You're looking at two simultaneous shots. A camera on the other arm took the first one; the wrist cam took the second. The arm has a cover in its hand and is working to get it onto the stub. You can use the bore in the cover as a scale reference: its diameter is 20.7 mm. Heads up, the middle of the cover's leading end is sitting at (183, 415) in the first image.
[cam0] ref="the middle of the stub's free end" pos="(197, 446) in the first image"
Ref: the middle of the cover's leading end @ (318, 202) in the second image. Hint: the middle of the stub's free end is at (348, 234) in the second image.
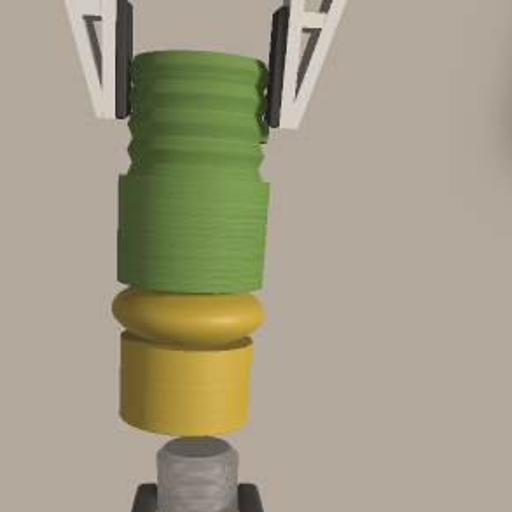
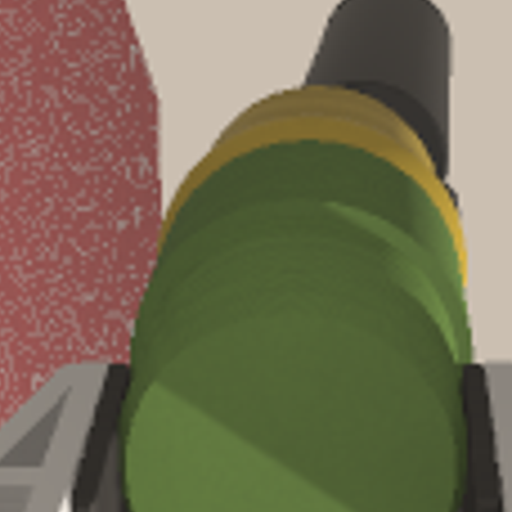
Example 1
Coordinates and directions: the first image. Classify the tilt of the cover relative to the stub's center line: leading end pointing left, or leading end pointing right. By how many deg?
3° left
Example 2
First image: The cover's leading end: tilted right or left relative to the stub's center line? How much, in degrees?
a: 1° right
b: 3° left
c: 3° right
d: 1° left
b
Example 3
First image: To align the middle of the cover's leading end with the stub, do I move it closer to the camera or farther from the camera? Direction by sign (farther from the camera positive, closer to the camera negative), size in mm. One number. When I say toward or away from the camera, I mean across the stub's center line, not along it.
-6.3
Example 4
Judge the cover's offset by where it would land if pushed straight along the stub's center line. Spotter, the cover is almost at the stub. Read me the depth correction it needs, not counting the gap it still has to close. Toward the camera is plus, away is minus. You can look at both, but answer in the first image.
+6.3 mm
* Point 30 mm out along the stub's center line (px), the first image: (197, 324)
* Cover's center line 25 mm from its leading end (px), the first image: (187, 316)
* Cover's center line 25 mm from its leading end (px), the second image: (312, 263)
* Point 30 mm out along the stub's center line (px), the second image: (332, 311)
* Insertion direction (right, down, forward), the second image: [0.05, -0.25, 0.97]
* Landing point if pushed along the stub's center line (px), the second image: (321, 190)
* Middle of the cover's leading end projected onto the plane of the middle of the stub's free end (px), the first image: (183, 437)
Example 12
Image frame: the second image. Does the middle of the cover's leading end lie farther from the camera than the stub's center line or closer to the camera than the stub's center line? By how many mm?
5.3 mm closer
